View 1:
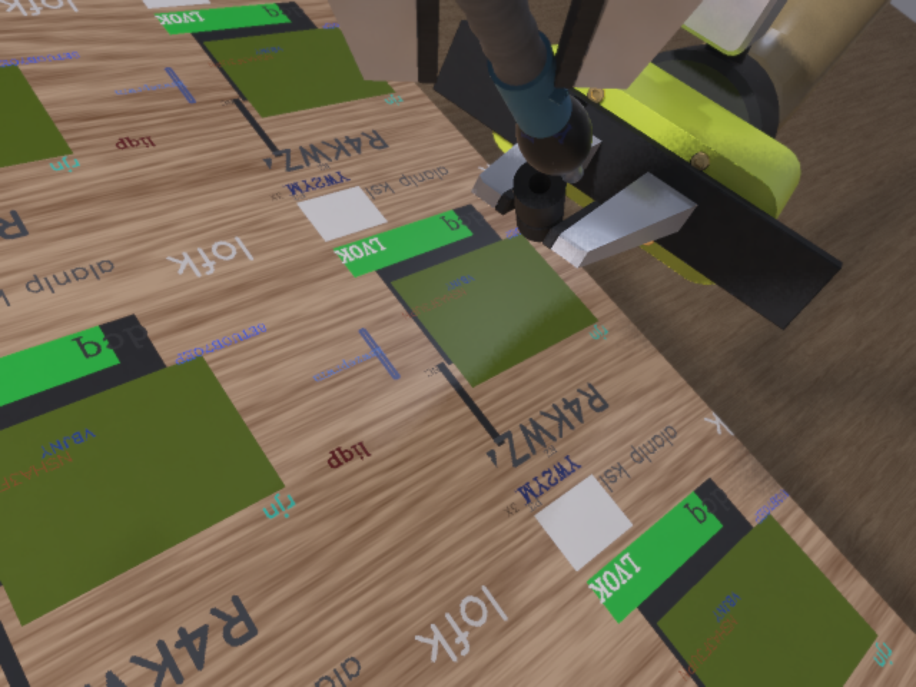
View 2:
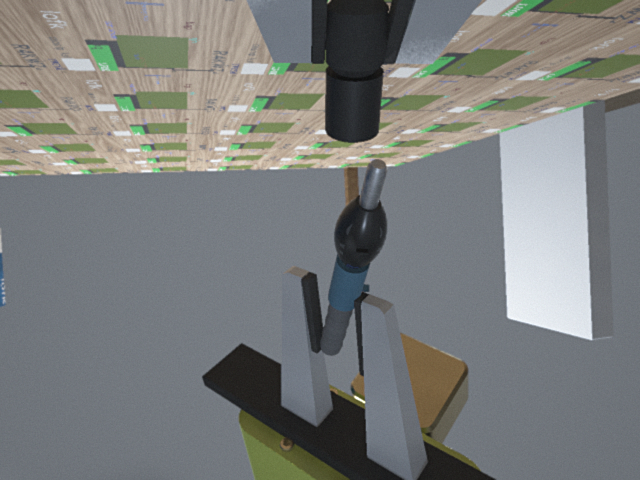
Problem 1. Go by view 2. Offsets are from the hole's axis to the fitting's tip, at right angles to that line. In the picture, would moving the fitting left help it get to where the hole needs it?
Yes
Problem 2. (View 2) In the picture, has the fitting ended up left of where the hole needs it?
No
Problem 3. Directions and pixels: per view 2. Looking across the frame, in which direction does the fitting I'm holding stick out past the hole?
To the right.
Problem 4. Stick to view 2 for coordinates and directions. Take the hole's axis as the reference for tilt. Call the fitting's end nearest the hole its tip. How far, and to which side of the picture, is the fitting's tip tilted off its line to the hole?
8° to the right
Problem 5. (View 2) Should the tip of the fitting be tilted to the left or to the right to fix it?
The tip should be tilted to the left.
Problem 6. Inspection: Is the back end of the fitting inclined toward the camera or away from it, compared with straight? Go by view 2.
The back end is inclined 8° away from the camera.
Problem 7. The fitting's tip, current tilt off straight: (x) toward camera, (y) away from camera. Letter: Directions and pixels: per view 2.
x
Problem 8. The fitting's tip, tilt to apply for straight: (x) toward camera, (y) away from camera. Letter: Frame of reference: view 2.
y
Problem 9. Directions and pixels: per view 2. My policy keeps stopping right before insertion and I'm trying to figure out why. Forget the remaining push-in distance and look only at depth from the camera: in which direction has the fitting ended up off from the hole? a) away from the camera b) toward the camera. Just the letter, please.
b
